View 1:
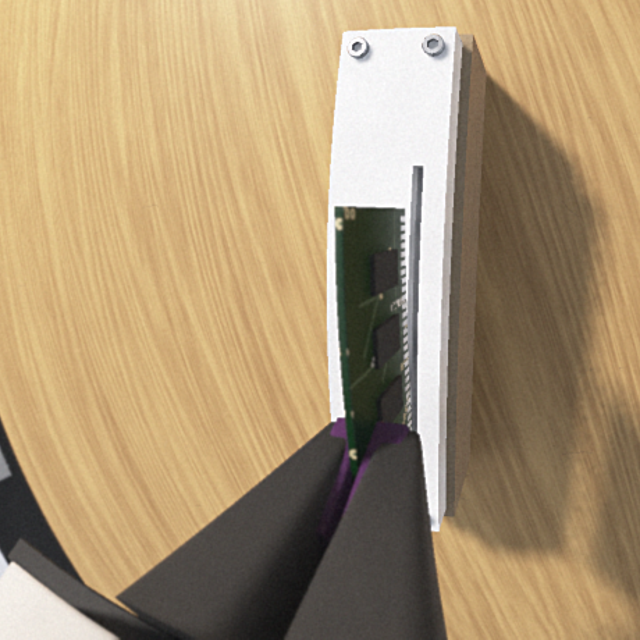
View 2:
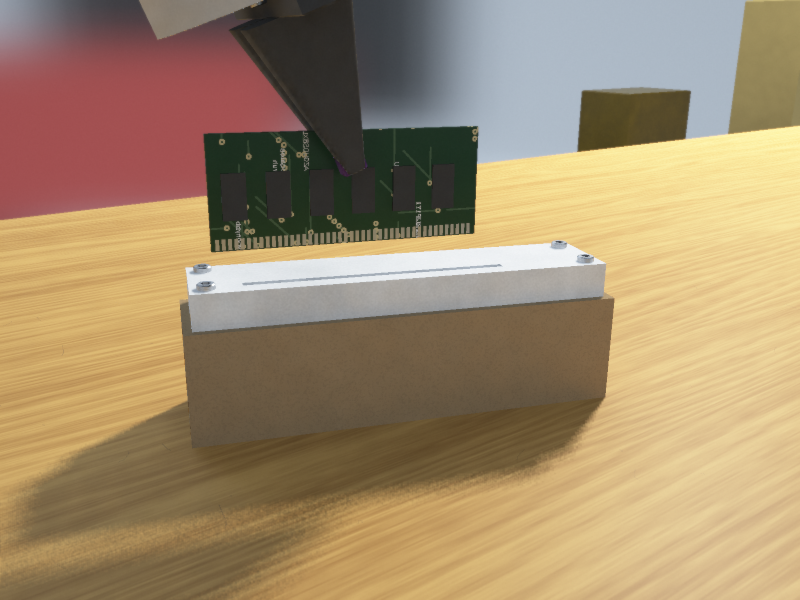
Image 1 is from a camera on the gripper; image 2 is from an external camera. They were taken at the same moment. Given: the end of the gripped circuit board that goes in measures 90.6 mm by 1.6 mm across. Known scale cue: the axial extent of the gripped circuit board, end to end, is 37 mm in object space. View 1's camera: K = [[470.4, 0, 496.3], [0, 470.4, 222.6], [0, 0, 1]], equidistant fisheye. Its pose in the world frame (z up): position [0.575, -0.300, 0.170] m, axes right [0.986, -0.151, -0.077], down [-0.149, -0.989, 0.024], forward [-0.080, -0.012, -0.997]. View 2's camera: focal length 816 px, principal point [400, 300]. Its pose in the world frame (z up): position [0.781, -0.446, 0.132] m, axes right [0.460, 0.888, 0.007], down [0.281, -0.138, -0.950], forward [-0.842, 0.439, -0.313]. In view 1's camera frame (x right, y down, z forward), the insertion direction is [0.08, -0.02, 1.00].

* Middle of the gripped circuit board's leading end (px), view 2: [348, 242]
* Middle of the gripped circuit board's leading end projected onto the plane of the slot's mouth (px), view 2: [349, 278]
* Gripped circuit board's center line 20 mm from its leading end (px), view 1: [382, 427]
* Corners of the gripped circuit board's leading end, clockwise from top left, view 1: [399, 217], [405, 217], [420, 530], [414, 529]
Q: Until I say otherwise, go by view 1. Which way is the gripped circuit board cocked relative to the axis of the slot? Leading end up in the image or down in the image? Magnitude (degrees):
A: 0°
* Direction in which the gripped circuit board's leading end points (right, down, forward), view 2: [-0.01, 0.95, 0.31]
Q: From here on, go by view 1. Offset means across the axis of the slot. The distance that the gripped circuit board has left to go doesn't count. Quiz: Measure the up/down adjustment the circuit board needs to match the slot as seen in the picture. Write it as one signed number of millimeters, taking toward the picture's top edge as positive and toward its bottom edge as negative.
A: +10.4 mm
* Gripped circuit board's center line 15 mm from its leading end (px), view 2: [348, 197]
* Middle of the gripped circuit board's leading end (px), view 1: [407, 393]
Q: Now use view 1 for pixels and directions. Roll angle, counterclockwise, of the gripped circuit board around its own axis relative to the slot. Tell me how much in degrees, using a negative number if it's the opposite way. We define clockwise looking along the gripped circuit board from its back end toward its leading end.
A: 3
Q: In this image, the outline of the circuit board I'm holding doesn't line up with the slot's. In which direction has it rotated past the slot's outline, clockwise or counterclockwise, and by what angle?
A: Counterclockwise, 3°.
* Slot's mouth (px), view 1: [412, 339]
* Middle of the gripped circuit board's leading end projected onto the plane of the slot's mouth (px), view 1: [419, 376]
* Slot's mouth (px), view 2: [377, 274]
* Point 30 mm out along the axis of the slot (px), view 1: [376, 377]
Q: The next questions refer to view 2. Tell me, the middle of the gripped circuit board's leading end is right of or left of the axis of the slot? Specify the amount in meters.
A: 0.0096 m left
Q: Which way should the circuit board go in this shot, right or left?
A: It should go right.
